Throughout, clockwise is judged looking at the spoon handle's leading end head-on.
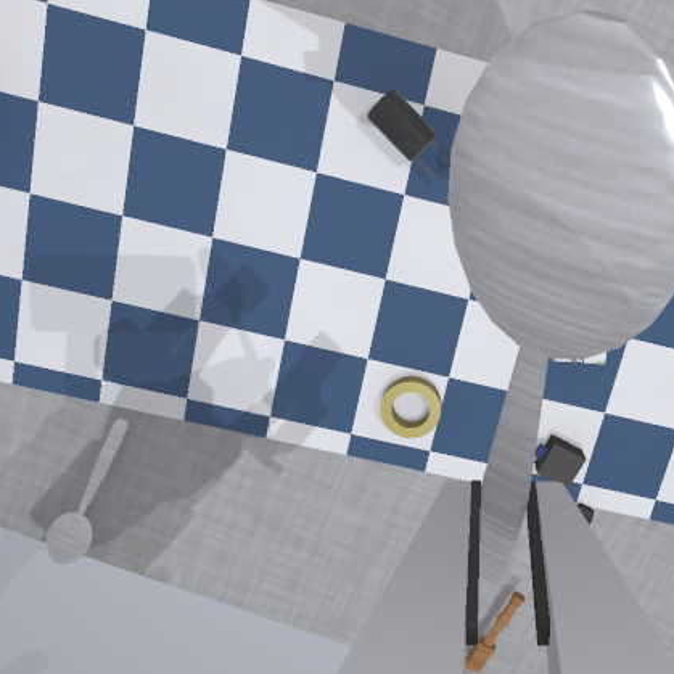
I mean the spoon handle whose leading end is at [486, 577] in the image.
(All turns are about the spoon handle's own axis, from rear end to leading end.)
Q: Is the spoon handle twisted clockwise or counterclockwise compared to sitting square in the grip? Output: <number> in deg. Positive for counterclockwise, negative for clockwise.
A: 27
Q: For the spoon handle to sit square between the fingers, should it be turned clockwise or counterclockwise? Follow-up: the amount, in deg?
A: 27° clockwise
